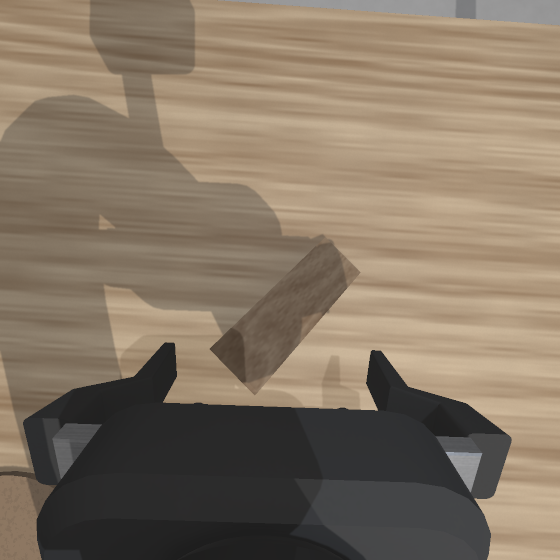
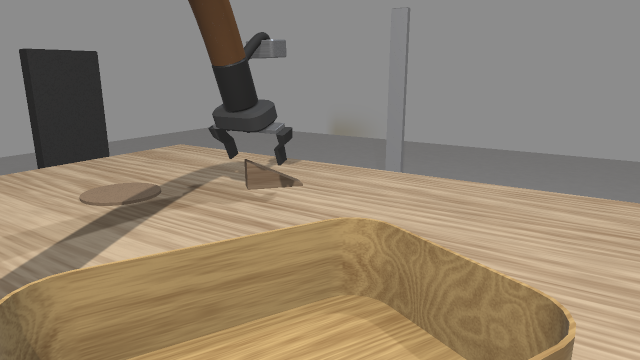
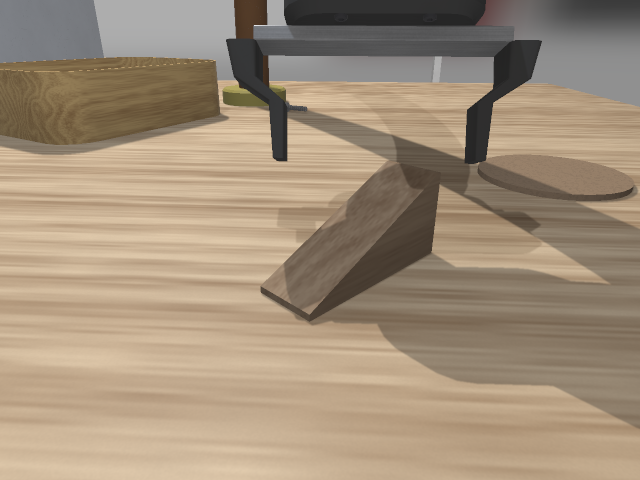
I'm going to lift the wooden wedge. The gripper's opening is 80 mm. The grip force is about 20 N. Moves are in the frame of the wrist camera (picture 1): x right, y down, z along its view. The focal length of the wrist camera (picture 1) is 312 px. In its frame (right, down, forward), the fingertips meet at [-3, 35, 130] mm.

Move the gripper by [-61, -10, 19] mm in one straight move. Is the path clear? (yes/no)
no
